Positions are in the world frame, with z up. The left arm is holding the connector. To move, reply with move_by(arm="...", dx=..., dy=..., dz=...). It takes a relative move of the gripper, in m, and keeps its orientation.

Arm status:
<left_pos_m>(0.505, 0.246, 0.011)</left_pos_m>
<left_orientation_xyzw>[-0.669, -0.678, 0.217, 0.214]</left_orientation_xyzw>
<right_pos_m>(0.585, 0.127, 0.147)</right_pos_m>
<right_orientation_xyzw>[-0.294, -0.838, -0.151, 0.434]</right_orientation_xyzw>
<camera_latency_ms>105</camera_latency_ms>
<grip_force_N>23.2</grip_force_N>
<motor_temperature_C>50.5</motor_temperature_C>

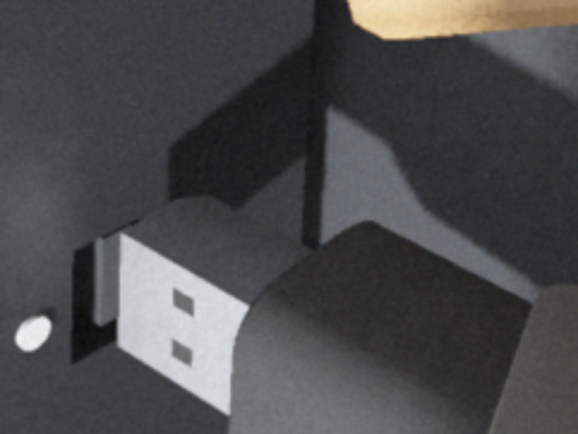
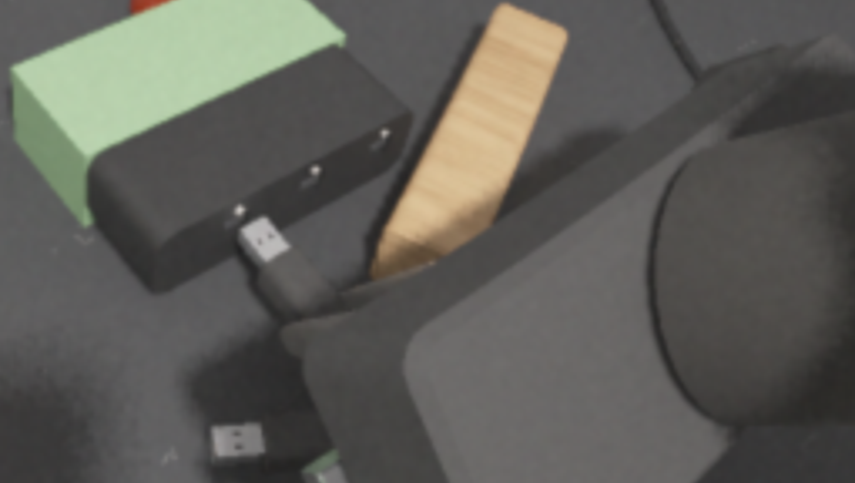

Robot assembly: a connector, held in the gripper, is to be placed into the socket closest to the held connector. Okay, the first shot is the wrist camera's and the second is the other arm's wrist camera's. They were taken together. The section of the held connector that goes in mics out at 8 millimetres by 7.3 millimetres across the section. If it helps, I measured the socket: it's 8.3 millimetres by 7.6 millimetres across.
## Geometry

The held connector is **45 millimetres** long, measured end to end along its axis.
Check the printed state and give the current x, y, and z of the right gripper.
(0.585, 0.127, 0.147)
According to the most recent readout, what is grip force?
23.2 N
